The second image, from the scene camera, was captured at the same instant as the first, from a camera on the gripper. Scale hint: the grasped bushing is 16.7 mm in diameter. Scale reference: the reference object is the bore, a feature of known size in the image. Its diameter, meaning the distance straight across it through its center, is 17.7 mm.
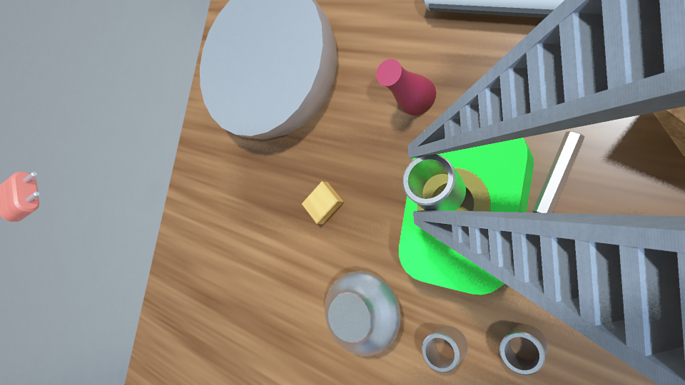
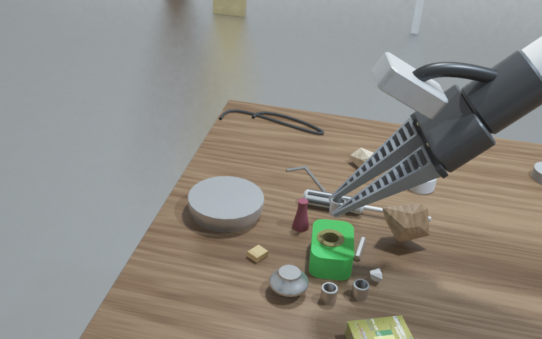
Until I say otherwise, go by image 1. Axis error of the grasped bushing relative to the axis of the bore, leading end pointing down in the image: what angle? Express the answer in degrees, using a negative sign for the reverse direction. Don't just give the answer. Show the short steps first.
Leading end at (440, 191)
10 mm back along its center line: (432, 184)
If it were straight, that would be at (432, 189)
The difference has a component of 5.4 px up in the image
At about 3.08 px/mm, that's 5.4 / 3.08 = 1.8 mm
Its rear end leans asin(1.8 / 10) = 10° that way, so its leading end points down in the image
Answer: 10
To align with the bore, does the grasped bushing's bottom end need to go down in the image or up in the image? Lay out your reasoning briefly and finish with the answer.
Leading end at (440, 191), bore at (451, 203)
Gap along the axis ≈ 28.8 mm
Pushed straight in, it lands at (461, 197)
Its miss has a component of 6.1 px up in the image
Scale that way ≈ 2.46 px/mm
Offset = 6.1 / 2.46 = 2.5 mm
Answer: down
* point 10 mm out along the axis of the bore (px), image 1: (445, 202)
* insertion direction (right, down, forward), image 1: [0.49, 0.07, 0.87]
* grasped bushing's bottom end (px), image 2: (336, 214)
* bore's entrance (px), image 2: (330, 237)
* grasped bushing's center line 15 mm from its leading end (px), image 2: (338, 201)
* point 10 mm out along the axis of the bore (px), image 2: (331, 230)
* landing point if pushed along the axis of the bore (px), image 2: (333, 236)
